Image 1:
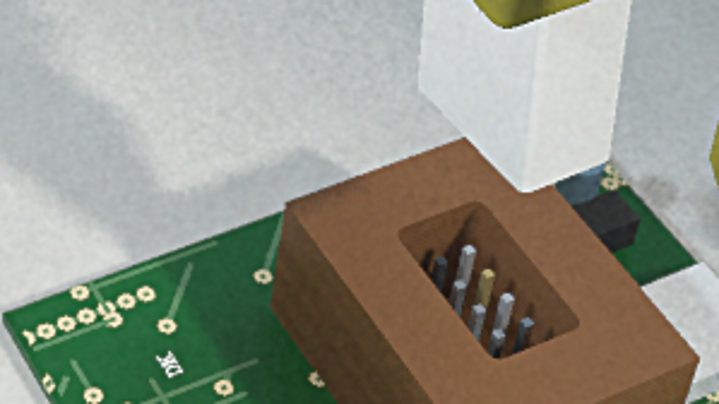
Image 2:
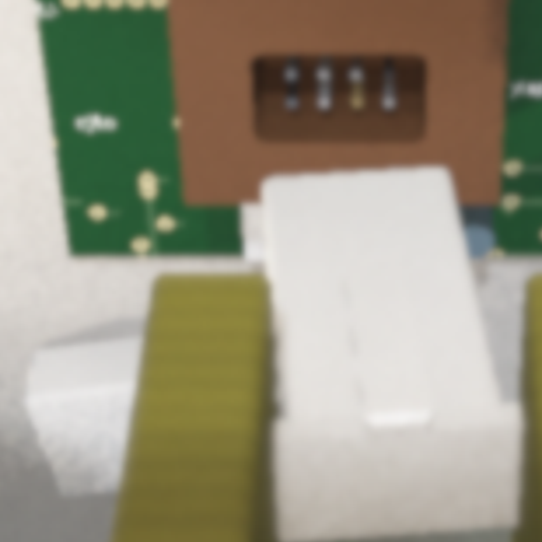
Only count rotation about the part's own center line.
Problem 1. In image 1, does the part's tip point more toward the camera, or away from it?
away
